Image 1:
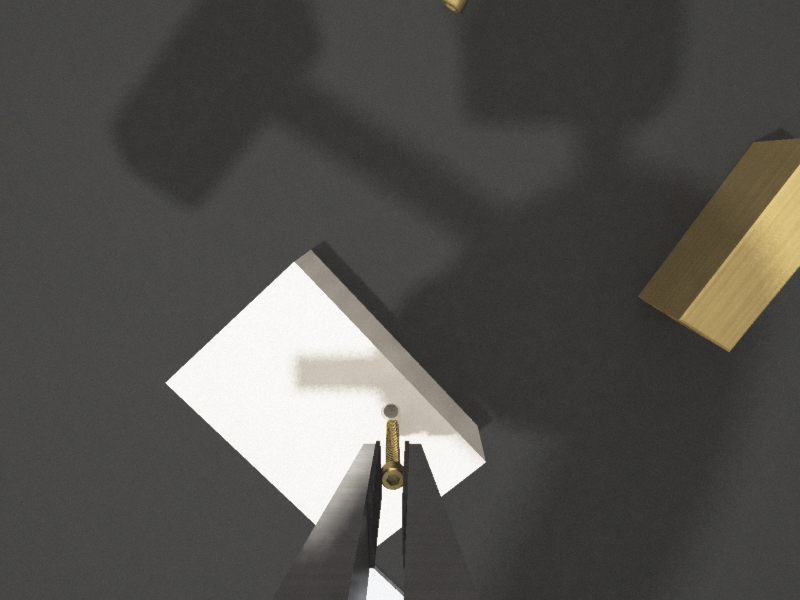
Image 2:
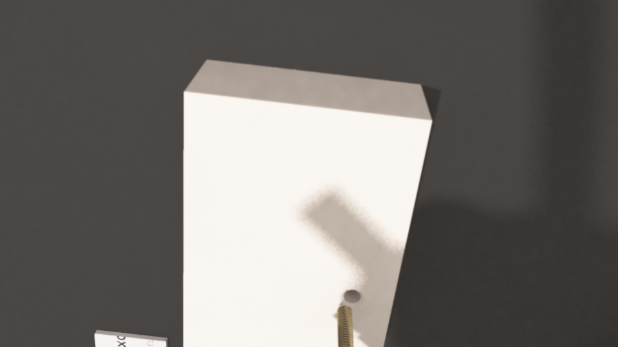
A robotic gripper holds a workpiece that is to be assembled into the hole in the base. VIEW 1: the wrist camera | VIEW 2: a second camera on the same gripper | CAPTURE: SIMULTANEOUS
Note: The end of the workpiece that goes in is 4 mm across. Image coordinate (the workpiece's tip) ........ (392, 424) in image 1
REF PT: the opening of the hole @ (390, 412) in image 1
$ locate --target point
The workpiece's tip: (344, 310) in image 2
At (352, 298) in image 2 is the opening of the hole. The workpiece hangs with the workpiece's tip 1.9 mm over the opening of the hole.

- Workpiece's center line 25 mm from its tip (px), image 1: (392, 469)
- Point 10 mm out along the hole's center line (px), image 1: (389, 427)
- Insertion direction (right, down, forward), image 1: [0.03, -0.24, 0.97]
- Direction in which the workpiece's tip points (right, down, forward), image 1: [-0.02, -0.24, 0.97]
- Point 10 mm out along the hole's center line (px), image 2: (352, 324)
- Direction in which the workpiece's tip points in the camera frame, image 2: [0.03, -0.50, 0.87]
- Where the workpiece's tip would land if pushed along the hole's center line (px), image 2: (344, 305)
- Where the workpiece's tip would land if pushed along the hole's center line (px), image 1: (392, 421)

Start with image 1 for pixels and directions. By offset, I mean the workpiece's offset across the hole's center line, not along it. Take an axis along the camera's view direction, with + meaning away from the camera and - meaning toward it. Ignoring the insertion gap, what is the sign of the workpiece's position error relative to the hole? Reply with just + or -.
+

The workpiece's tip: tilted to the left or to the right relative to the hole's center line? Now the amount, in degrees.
Left, 3.0°

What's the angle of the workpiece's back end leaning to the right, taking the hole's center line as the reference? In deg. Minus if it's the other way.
3.0

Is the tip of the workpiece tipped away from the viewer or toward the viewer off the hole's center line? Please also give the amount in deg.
Away, 0.3°

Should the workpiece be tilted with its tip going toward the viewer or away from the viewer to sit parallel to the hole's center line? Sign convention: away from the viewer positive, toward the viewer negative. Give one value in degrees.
-0.3

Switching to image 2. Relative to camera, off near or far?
Far
